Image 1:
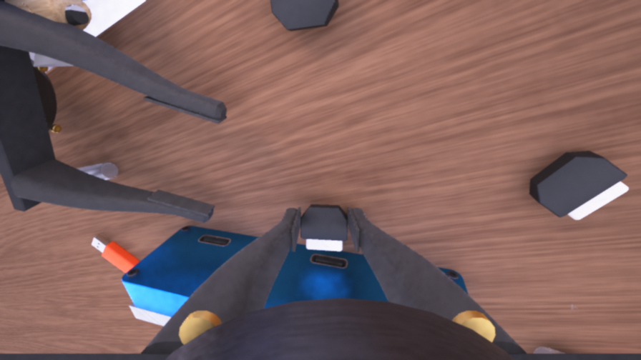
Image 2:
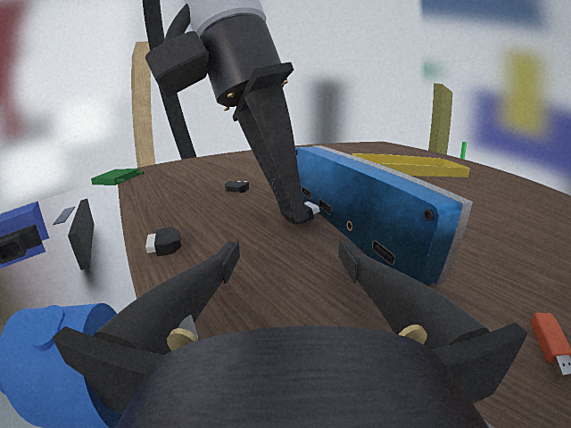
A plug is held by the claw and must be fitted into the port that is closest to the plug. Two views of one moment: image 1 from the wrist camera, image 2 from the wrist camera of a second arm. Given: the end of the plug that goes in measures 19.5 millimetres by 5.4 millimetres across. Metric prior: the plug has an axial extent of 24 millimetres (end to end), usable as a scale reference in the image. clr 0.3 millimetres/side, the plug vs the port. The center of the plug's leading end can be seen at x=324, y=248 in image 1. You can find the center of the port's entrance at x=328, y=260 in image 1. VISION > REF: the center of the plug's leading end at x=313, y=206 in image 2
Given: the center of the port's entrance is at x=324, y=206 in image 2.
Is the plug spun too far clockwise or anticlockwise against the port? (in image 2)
anticlockwise
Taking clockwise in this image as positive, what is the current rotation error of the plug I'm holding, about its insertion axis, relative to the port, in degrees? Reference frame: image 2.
-7°
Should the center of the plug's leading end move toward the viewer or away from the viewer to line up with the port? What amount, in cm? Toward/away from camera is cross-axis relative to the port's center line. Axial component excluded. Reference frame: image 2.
Away, 0.28 cm
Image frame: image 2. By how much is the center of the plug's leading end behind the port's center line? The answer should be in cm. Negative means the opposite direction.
-0.28
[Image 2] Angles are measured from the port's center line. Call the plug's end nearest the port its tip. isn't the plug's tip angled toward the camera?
yes
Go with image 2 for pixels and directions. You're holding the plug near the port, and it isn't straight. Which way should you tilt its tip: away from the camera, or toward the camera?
away
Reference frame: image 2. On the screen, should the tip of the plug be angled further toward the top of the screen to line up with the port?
No
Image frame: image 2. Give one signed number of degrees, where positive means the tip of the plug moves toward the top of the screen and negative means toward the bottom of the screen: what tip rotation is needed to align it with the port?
-15
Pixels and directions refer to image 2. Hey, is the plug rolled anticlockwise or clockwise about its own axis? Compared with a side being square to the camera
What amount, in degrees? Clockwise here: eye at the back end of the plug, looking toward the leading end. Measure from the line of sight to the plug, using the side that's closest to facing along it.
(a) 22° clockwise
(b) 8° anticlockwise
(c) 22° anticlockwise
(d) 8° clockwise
a
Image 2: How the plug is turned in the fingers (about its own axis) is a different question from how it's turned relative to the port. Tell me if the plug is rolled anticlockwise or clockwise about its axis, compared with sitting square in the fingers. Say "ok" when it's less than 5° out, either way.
Clockwise
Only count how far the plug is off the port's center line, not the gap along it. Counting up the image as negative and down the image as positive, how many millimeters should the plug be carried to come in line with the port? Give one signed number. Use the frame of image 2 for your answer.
+1.3 mm
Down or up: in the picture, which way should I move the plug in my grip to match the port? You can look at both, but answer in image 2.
down
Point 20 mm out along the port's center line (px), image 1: x=329, y=233
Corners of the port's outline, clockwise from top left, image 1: x=313, y=254, x=347, y=260, x=345, y=268, x=310, y=261
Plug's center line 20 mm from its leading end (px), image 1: x=324, y=213
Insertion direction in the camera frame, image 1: [0.01, 0.90, 0.44]
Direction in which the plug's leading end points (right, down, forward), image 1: [0.00, 0.98, 0.19]
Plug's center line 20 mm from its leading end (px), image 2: x=291, y=215
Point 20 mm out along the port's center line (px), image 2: x=302, y=209
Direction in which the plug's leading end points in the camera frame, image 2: [0.90, -0.37, 0.24]
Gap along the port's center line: 1.13 cm
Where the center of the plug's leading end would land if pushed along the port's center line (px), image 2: x=326, y=204
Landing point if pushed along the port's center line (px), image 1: x=324, y=263
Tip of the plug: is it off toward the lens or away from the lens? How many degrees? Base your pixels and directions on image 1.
Toward the lens, 15°
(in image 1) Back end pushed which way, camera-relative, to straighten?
Toward the camera.
